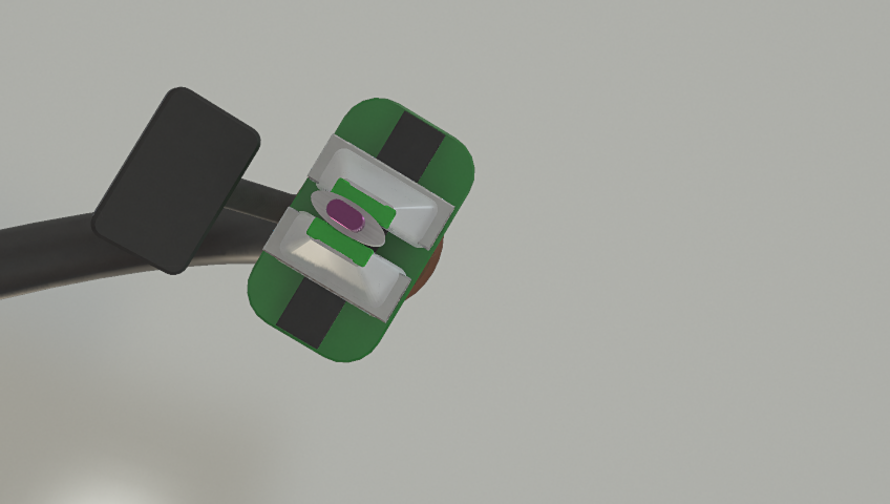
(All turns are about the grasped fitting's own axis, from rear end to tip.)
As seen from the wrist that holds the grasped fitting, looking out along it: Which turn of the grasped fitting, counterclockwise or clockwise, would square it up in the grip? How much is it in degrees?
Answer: Clockwise, 3°
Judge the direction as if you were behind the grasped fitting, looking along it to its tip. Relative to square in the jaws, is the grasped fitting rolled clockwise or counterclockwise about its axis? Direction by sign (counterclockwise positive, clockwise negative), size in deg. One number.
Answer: +3
